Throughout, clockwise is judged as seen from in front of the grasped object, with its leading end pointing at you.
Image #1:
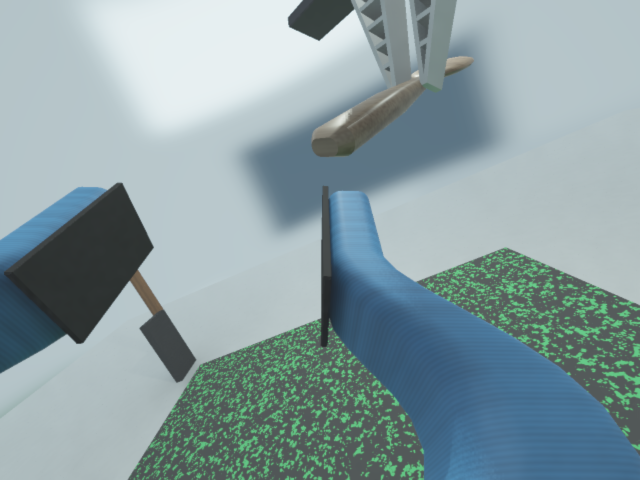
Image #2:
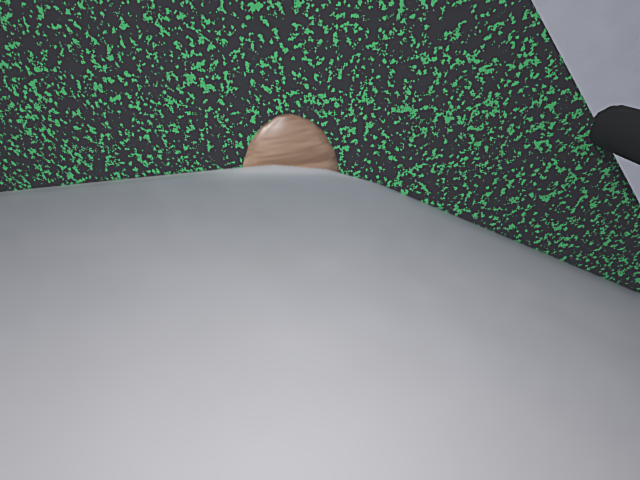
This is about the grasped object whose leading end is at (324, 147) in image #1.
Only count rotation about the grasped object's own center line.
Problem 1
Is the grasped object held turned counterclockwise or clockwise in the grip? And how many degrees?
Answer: Clockwise, 16°
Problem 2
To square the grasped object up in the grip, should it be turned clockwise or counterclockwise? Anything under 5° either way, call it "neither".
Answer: Counterclockwise
